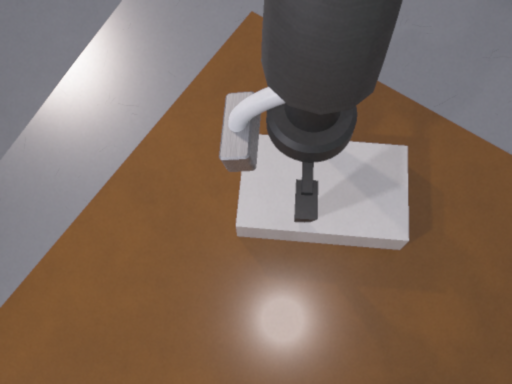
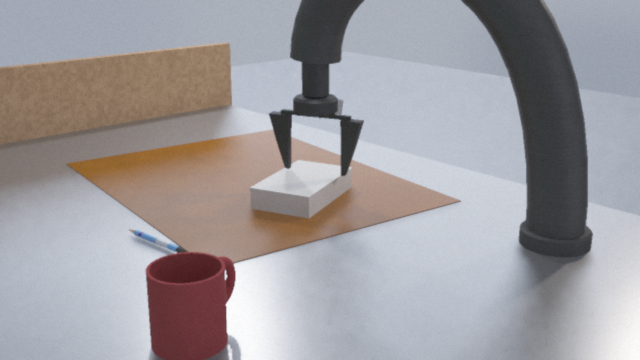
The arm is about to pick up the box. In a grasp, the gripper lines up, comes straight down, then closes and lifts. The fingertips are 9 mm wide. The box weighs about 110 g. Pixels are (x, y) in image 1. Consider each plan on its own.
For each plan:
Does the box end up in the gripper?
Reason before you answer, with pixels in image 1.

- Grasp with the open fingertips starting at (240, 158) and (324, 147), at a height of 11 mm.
Way in: a finger hits the box at (327, 140).
Answer: No

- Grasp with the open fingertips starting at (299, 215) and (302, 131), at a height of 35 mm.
Way in: clear.
Between the pads: nothing. They close 3 mm short of it.
Answer: No
